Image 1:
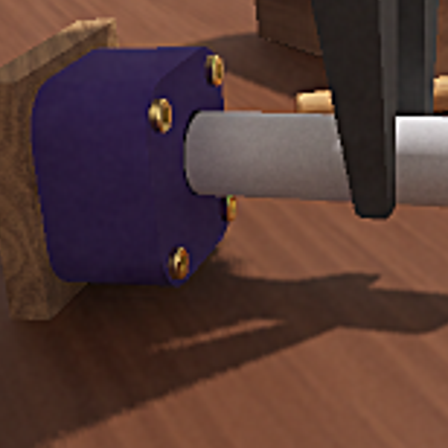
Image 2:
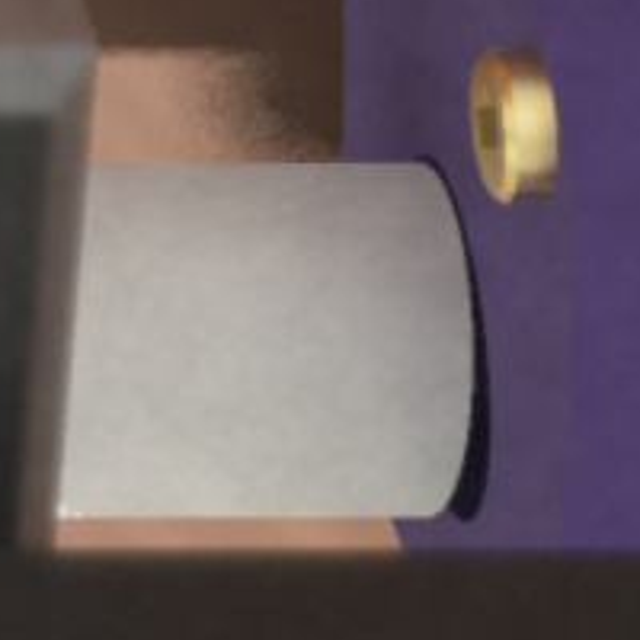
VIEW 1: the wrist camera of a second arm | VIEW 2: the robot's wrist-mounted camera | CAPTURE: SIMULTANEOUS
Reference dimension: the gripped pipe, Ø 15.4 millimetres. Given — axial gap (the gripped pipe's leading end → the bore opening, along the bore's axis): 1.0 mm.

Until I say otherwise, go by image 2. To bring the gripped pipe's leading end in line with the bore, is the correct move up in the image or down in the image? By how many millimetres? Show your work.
Tip at (420, 338), bore at (442, 336)
Gap along the axis ≈ 1.0 mm
Pushed straight in, it lands at (442, 336)
Its miss has a component of 0.4 px up in the image
Scale that way ≈ 23.0 px/mm
Offset = 0.4 / 23.0 = 0.0 mm
Answer: 0.0 mm
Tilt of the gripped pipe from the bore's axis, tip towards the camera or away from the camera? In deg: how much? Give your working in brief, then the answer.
If it were straight, the gripped pipe would be seen about 78° from end-on
It's seen about 75° from end-on
Its tail end leans 78 - 75 = 3° towards the camera, so its tip points away from the camera
Answer: away, 3 degrees
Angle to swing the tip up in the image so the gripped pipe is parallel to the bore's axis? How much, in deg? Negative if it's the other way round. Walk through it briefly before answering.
Tip at (420, 338)
10 mm back along its center line: (192, 338)
If it were straight, that would be at (191, 357)
The difference has a component of 18.9 px up in the image
At about 22.93 px/mm, that's 18.9 / 22.93 = 0.8 mm
Its tail end leans asin(0.8 / 10) = 5° that way, so its tip points down in the image
Answer: 5
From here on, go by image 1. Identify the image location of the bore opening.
(198, 153)
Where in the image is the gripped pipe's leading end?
(203, 153)
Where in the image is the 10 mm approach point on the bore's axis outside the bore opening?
(249, 153)
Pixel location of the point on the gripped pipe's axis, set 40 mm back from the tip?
(411, 161)
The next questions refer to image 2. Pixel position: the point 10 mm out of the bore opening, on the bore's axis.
(213, 356)
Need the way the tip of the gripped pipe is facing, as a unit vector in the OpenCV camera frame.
[1.00, 0.00, 0.00]
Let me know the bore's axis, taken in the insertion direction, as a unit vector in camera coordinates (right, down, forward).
[0.99, -0.09, -0.05]
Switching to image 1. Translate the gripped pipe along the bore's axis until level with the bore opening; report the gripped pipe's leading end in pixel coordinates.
(198, 153)
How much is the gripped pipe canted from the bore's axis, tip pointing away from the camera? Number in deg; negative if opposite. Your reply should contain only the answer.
6
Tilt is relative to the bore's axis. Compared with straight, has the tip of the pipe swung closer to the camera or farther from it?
farther
